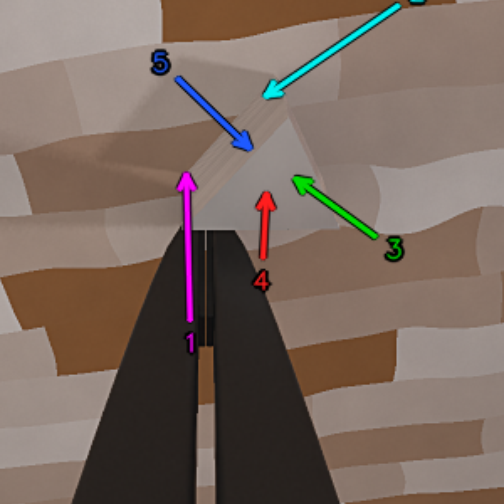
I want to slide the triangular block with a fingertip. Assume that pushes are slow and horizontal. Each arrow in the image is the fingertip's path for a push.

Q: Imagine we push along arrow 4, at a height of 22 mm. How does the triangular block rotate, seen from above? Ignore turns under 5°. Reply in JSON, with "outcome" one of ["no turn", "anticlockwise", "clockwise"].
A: {"outcome": "no turn"}

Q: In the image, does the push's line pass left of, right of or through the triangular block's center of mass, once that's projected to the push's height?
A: Through it

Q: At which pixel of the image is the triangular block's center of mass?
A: (264, 166)

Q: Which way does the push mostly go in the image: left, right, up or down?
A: up

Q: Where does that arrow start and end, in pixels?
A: From (263, 257) to (266, 194)
